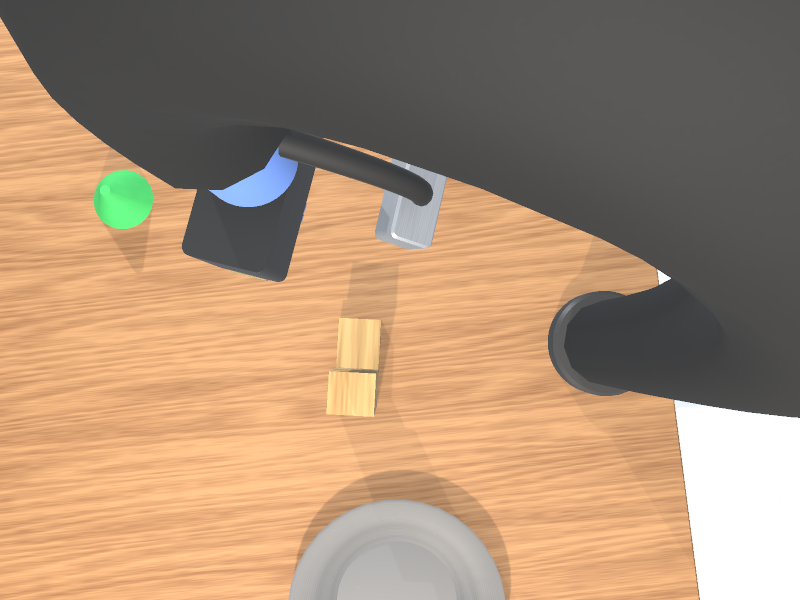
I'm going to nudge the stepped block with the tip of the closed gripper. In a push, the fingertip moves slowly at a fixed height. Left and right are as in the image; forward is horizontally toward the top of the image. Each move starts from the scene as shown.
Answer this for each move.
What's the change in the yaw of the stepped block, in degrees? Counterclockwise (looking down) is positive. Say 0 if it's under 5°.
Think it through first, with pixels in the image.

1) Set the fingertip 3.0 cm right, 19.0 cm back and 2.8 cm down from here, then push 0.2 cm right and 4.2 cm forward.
Center of mass: (355, 380)
Path: (336, 459) to (339, 404)
Looking along the push, its line passes 1.0 cm left of the center of mass.
Pushing on the left turns it clockwise.
Answer: -13

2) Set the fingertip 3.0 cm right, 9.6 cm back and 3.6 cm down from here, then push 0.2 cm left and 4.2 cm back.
Center of mass: (355, 380)
Path: (337, 338) to (334, 391)
Looking along the push, its line passes 1.4 cm right of the center of mass.
Pushing on the right turns it counterclockwise.
Answer: 35

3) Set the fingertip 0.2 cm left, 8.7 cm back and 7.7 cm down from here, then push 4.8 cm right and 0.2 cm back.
Center of mass: (355, 380)
Path: (306, 327) to (360, 330)
Looking along the push, its line passes 4.2 cm left of the center of mass.
Pushing on the left turns it clockwise.
Answer: -30
